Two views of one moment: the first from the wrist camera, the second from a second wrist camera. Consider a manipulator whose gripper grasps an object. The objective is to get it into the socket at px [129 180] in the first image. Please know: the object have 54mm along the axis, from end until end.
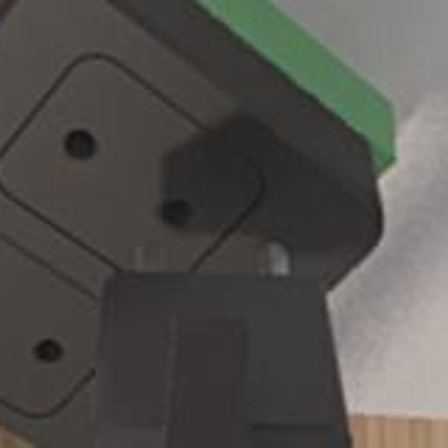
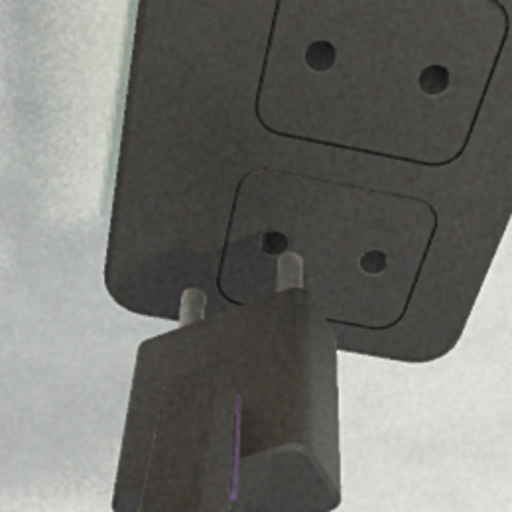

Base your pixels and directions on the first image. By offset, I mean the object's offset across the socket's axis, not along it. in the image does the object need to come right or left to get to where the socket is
left
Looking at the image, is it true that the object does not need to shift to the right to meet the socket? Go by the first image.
Yes
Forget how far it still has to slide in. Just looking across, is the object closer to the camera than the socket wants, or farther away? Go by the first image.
farther away
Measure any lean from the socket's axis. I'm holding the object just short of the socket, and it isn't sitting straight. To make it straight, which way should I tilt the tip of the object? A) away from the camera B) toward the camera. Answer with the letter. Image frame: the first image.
B
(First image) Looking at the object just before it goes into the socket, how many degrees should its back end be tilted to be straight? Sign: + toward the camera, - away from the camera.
-2°
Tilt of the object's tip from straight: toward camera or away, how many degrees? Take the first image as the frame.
Away, 2°
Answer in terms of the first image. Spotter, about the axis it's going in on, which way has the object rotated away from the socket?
Counterclockwise
